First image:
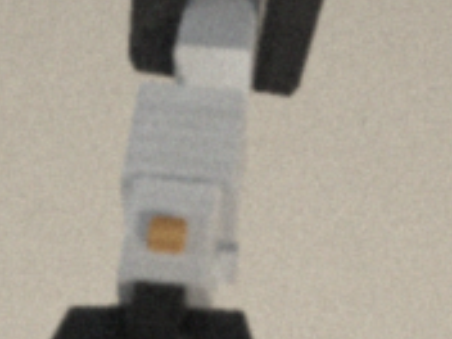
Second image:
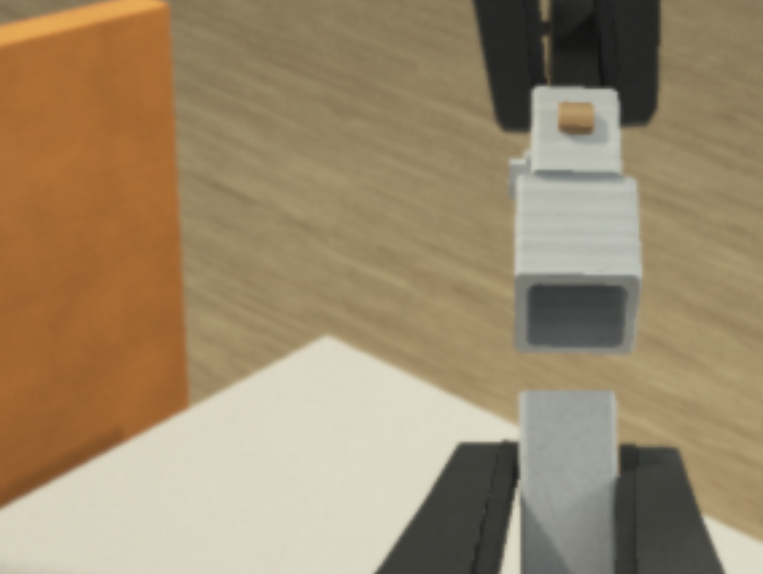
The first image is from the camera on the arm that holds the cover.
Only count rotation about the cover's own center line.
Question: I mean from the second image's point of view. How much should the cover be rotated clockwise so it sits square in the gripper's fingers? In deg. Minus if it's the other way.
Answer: -2
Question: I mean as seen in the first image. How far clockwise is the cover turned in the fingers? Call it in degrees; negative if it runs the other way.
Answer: -2
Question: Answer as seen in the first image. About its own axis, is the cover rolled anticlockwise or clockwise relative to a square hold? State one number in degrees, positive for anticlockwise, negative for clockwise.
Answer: 2
